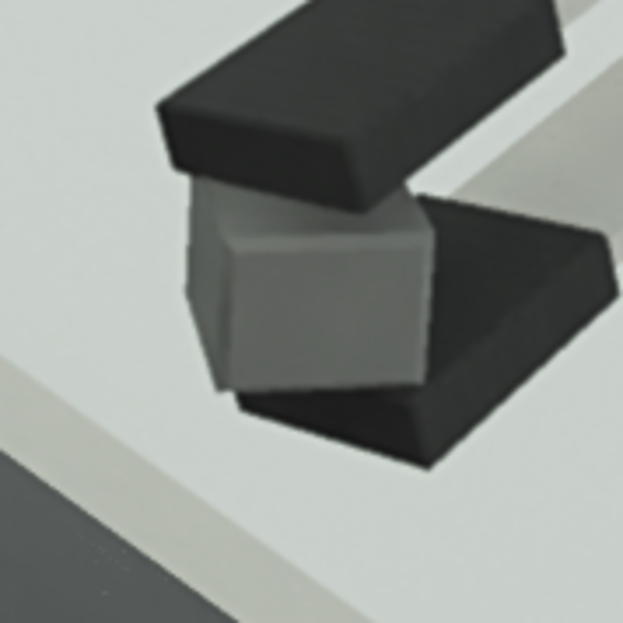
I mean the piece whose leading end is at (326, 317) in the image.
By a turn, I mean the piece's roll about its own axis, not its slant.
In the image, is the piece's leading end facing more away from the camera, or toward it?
Toward
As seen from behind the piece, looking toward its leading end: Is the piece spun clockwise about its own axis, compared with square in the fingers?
No
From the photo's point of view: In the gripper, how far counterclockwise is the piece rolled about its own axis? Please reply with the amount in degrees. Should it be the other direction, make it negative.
-17
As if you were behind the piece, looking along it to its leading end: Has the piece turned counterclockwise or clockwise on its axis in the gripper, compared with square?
Counterclockwise
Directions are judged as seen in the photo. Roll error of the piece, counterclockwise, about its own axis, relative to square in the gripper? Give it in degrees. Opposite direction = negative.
-17
